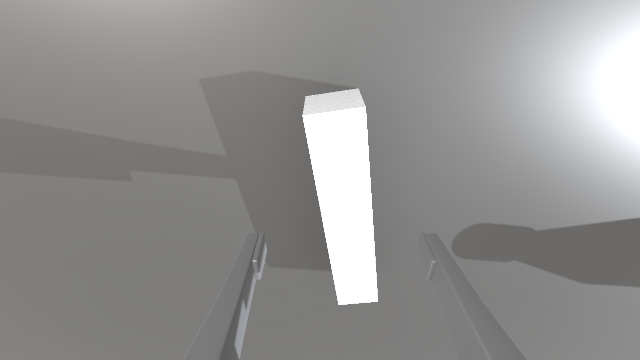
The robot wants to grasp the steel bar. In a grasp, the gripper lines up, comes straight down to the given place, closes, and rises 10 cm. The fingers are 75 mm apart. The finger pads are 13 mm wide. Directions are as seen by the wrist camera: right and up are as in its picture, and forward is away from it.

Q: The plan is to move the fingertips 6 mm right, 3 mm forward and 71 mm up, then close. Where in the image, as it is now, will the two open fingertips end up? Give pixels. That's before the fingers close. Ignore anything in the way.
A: [278, 99] and [426, 99]

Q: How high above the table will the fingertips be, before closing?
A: 6 mm

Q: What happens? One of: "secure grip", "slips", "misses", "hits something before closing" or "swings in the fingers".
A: swings in the fingers
